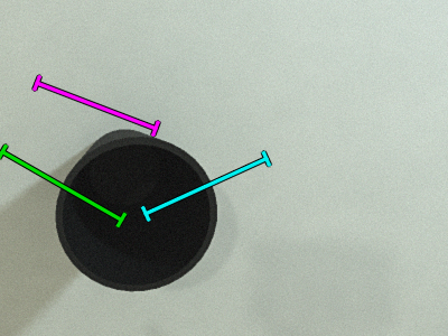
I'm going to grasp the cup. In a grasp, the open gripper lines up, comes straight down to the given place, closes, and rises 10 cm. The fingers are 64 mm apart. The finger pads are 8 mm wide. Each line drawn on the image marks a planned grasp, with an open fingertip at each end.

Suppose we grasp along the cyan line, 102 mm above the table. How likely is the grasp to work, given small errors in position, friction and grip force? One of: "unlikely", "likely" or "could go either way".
likely
